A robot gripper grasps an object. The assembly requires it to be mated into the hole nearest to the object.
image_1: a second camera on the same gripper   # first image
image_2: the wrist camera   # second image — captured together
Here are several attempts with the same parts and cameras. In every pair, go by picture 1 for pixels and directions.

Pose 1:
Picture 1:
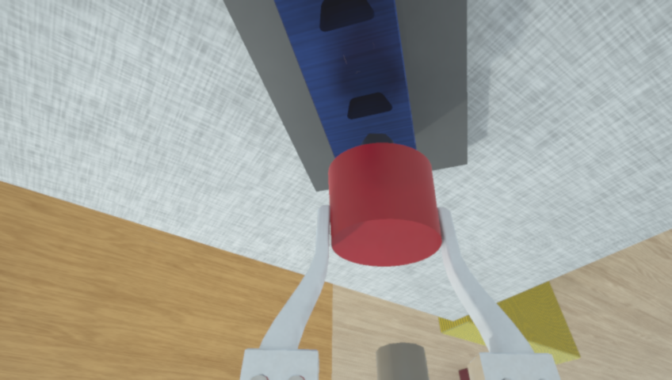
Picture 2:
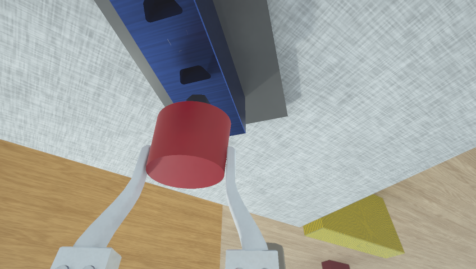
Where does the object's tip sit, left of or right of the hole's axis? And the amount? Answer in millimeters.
Right, 2.1 mm
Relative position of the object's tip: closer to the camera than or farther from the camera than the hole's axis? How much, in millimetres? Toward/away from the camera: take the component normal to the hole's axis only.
Farther, 8.0 mm
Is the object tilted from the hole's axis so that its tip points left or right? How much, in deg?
Right, 0.7 degrees
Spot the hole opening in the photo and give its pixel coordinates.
(368, 105)
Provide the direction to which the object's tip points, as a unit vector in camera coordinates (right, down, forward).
[0.01, -0.76, 0.65]

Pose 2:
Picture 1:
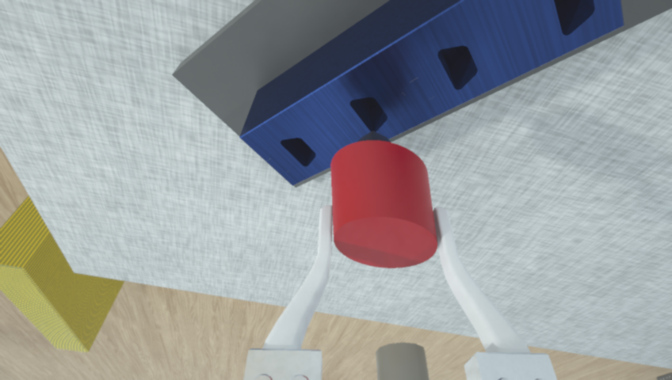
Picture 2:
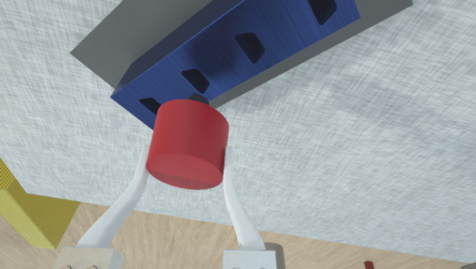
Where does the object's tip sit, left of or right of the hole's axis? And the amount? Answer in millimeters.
Right, 2.1 mm
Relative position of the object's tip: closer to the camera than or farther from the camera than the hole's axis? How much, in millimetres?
Farther, 3.3 mm
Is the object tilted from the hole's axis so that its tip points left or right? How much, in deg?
Left, 2.3 degrees
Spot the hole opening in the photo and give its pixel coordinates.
(370, 113)
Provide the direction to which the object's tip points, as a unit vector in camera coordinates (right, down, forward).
[0.01, -0.76, 0.65]

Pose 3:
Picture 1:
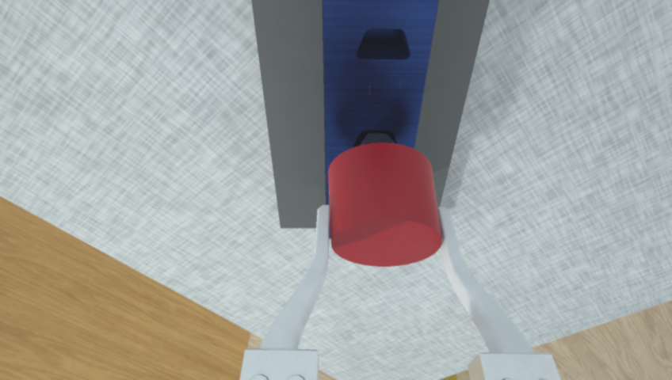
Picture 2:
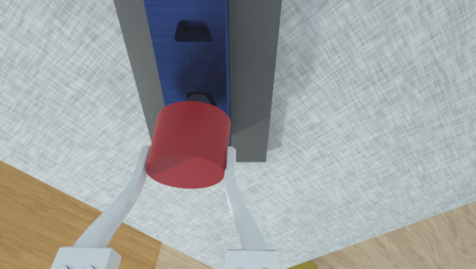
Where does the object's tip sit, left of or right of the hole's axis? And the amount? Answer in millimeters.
Right, 0.5 mm
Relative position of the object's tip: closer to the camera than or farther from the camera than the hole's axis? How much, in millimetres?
Closer, 2.5 mm
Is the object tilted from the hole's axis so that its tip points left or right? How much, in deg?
Right, 2.8 degrees
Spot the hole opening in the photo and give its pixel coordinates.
(376, 141)
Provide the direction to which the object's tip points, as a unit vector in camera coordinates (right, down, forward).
[0.01, -0.76, 0.65]
